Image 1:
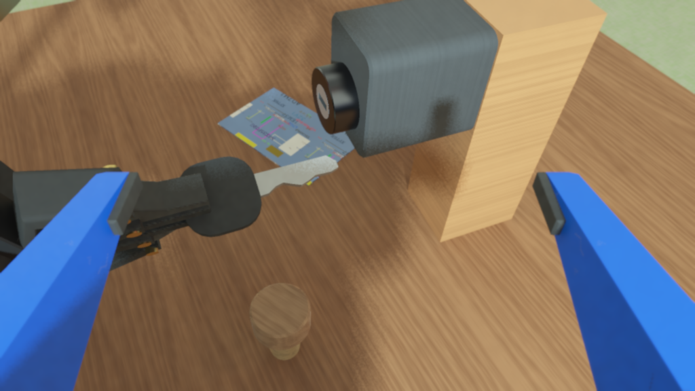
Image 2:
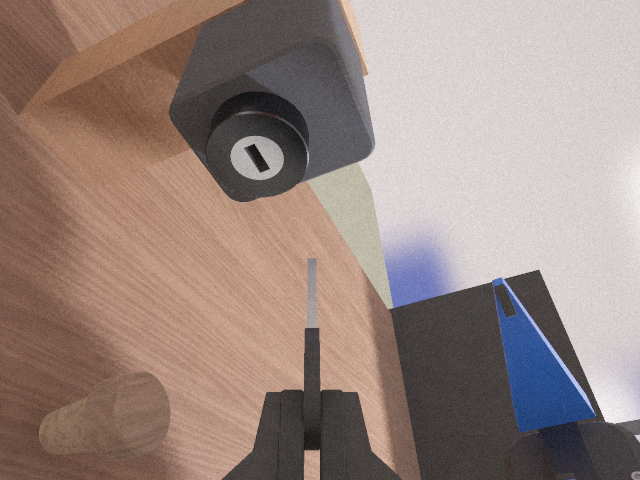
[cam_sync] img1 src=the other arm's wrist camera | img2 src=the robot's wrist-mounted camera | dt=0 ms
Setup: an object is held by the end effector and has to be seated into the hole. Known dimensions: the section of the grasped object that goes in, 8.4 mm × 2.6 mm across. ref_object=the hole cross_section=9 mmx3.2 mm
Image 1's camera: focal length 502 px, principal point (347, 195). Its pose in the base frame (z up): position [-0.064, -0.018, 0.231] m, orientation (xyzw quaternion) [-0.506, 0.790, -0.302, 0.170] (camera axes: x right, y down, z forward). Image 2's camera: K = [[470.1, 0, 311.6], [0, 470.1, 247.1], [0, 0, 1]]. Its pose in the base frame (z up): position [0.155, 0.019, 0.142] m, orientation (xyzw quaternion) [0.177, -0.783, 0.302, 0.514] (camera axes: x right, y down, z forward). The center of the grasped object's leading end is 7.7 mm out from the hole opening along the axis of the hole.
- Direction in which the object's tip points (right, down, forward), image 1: [0.93, -0.26, 0.26]
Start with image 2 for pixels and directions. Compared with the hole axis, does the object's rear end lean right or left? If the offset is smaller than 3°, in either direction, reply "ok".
ok
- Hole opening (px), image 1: (322, 101)
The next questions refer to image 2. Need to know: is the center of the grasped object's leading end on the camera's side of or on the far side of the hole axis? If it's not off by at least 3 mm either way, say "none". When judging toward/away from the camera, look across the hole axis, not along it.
Far side
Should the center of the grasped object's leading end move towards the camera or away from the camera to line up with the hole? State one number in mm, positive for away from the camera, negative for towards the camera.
-31.5
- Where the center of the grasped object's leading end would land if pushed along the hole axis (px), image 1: (356, 159)
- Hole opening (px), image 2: (257, 158)
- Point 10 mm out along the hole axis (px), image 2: (254, 181)
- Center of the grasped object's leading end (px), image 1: (336, 165)
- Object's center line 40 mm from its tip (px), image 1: (227, 194)
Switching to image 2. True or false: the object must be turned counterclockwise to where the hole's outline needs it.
True
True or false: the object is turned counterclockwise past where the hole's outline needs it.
False
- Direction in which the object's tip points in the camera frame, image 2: [0.00, -0.72, 0.70]
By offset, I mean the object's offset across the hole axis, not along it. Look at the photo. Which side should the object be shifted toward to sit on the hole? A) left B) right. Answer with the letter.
A
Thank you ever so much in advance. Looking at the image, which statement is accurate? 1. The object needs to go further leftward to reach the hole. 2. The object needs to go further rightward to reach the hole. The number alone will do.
1
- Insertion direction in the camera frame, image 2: [-0.01, -0.72, 0.70]
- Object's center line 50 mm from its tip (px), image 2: (312, 416)
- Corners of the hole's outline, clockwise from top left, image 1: (318, 91), (326, 105), (326, 111), (318, 98)
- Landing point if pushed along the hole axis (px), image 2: (311, 242)
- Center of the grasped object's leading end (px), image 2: (312, 260)
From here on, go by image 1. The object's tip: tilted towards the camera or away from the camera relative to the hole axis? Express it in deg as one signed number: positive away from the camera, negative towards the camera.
-1
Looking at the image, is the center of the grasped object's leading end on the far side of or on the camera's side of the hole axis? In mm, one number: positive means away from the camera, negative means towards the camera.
-25.7
